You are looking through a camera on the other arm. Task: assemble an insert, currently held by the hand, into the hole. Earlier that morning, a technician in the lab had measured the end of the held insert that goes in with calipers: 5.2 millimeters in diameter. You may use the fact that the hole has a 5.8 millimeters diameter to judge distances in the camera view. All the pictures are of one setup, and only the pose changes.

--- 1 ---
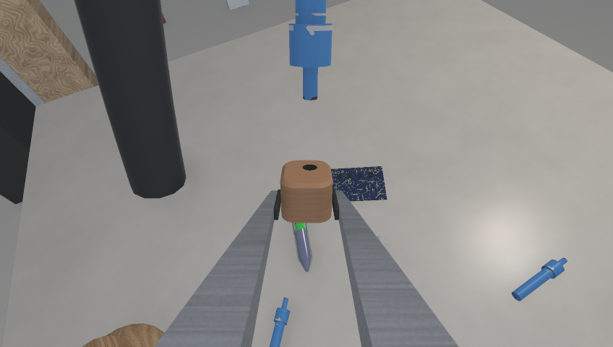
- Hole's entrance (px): (309, 167)
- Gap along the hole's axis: 26.9 mm

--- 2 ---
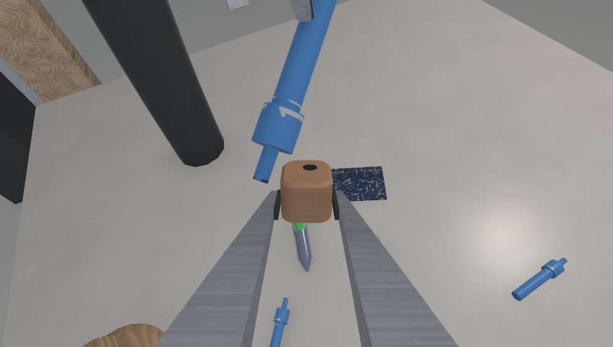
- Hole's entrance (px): (309, 167)
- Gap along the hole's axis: 5.1 mm

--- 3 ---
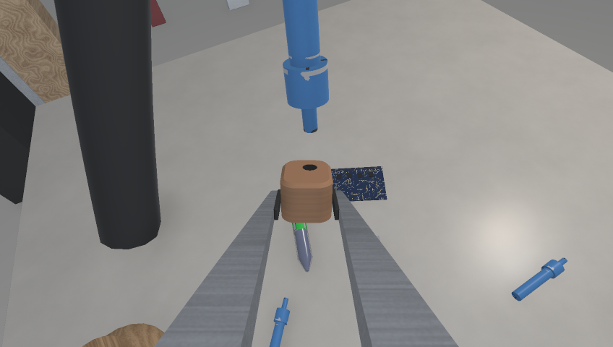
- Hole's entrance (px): (309, 167)
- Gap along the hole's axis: 16.7 mm

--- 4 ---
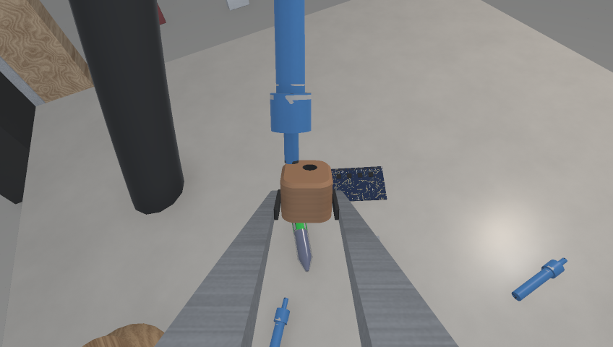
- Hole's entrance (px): (309, 167)
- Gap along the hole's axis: 5.8 mm
